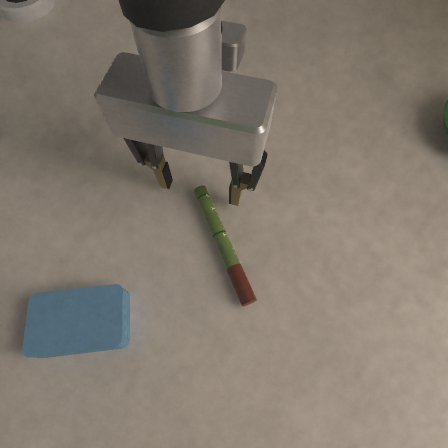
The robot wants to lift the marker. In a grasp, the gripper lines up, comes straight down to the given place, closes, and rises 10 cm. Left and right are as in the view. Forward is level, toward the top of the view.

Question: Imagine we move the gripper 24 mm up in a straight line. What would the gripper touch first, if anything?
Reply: Nothing
